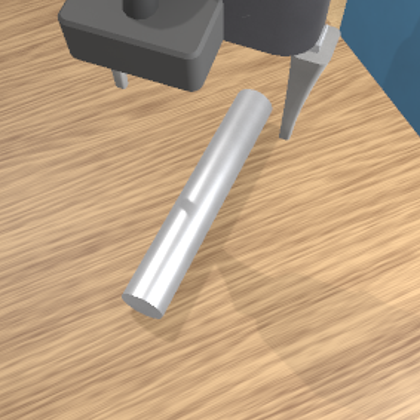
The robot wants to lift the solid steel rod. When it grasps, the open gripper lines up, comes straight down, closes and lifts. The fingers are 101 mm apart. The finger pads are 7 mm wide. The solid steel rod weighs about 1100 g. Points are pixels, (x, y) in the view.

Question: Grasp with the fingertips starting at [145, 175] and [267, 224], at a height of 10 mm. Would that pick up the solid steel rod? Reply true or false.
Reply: true
